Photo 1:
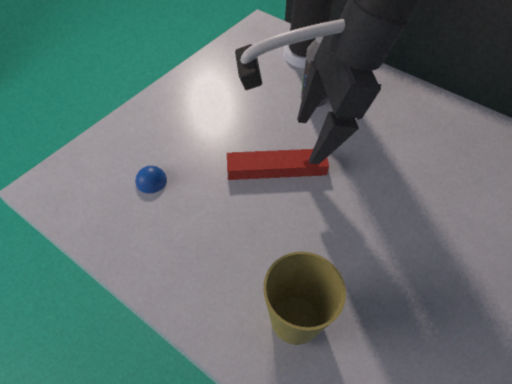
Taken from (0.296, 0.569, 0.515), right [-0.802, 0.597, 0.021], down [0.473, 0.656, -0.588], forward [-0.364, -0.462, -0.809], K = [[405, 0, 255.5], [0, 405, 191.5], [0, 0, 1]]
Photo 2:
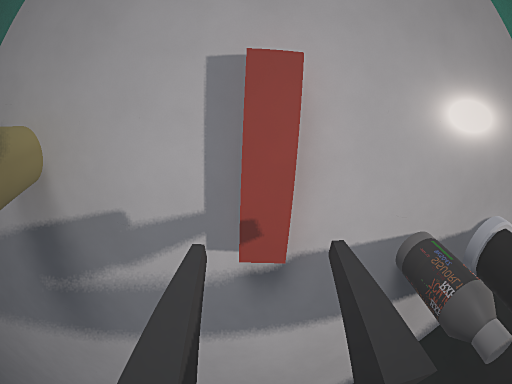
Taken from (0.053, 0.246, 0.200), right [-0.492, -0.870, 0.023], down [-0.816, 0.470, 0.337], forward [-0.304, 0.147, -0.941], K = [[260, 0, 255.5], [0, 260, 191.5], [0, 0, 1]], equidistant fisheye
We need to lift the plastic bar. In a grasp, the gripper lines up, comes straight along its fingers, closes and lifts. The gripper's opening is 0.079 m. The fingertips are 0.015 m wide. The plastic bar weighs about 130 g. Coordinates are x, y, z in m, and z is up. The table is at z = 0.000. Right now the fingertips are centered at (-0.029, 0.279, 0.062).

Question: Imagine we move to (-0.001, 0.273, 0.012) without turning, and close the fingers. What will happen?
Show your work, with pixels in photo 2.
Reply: Open fingertips: (203, 184) and (306, 182)
Their height above the table: 0.012 m
Way in: clear.
The fingers overlap it by 0.014 m from their tips.
Width at the pads: 0.039 m
Once gripped, the pads press on it about 5° from head-on.
Weight: about 130 g
Center of mass: (267, 162)
The pads can hold that.
Answer: It's held firmly, and lifts cleanly.
